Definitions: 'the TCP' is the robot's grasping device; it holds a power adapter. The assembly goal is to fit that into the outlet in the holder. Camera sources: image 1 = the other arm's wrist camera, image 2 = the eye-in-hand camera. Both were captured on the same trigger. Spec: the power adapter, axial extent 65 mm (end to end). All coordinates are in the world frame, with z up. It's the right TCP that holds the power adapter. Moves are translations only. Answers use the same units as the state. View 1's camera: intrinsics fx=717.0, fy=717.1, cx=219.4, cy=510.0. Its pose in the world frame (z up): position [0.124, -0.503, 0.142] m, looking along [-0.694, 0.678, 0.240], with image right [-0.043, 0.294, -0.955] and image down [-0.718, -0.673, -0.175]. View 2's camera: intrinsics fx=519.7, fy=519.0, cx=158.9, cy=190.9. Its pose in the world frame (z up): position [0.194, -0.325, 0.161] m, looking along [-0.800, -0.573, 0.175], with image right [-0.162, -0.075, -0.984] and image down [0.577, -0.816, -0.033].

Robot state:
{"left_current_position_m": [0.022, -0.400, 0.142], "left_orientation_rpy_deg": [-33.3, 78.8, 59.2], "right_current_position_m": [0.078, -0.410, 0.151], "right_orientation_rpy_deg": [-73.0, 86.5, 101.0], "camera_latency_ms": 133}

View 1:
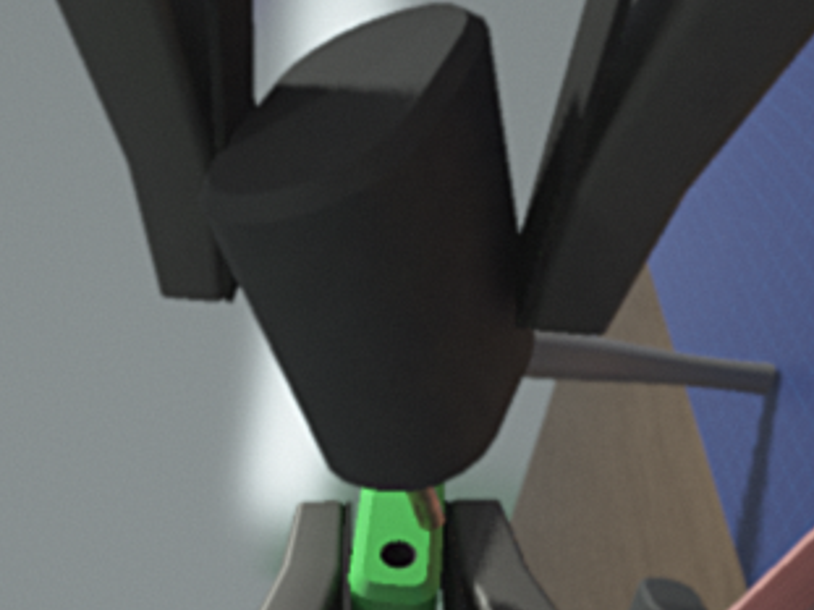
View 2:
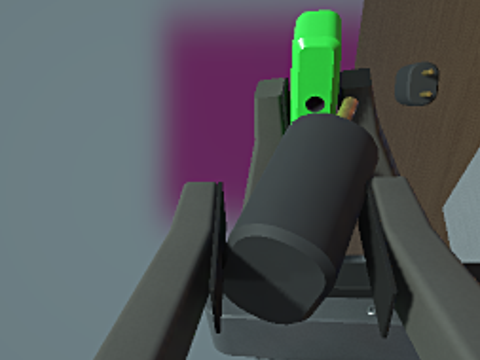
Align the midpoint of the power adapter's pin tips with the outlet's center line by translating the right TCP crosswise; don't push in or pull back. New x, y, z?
[0.077, -0.415, 0.158]
